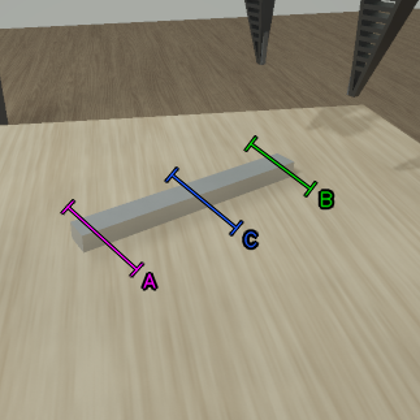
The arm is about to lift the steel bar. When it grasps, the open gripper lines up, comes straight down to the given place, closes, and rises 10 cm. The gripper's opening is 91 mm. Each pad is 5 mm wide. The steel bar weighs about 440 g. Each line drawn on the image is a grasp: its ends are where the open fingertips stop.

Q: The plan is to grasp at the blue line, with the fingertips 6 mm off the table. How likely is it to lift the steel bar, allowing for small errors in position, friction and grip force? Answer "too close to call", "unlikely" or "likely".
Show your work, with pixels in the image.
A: Open fingertips: (171, 174) and (236, 228)
Way in: clear.
The fingers overlap it by 8 mm from their tips.
Width at the pads: 19 mm
Once gripped, the pads press on it head-on.
Weight: about 440 g
Center of mass: (192, 196), 6 mm horizontally from the middle of where it's gripped
The pads can hold that.
Answer: likely
